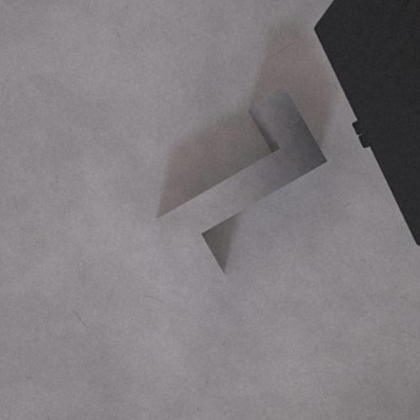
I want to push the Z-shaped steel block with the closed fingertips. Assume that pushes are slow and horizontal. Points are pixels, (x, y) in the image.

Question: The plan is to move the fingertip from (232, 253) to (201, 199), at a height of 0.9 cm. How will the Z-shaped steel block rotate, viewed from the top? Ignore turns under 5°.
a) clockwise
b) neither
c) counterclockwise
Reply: a
